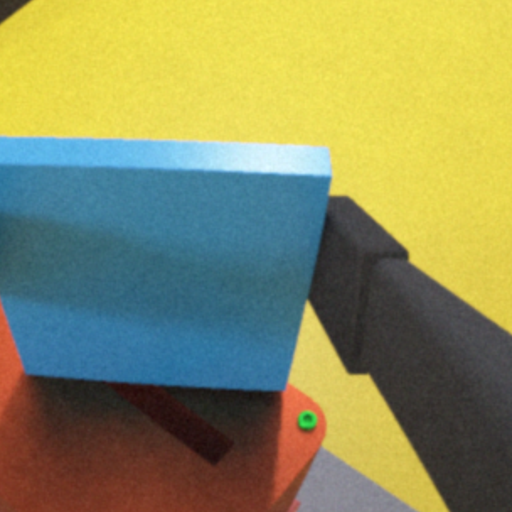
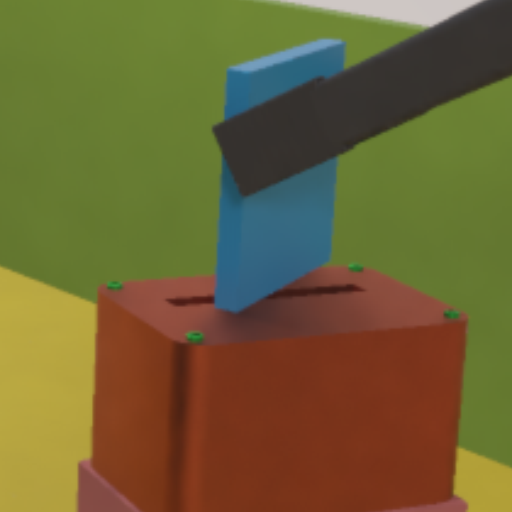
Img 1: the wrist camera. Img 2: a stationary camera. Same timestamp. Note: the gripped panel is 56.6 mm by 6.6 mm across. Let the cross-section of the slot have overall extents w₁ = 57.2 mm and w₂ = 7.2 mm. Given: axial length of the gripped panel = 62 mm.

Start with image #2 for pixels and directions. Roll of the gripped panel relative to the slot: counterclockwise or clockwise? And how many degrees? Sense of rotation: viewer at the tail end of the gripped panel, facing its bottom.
36° counterclockwise
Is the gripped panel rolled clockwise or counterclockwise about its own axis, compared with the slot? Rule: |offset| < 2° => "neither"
Counterclockwise
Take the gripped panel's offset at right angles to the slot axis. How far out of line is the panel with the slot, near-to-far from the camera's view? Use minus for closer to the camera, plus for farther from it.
+7.0 mm
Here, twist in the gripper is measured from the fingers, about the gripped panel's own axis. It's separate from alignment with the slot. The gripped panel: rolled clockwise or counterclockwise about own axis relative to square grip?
Clockwise
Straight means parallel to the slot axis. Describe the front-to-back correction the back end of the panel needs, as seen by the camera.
Leaning away from the camera
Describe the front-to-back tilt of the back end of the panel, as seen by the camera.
Leaning toward the camera
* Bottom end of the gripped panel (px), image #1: (155,371)
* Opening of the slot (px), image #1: (121,377)
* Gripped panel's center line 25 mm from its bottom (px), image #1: (150,302)
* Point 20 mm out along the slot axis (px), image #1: (119,323)
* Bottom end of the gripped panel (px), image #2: (274,283)
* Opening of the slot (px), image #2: (267,295)
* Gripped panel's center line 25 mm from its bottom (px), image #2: (280,193)
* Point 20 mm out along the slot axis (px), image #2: (271,221)
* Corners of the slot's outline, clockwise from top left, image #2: (163,299), (353,284), (367,290), (175,306)
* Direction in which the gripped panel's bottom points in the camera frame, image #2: [-0.05, 0.96, 0.27]
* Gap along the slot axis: 1.4 mm
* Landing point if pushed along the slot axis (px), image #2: (274,288)
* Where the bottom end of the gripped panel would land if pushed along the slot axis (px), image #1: (155,374)
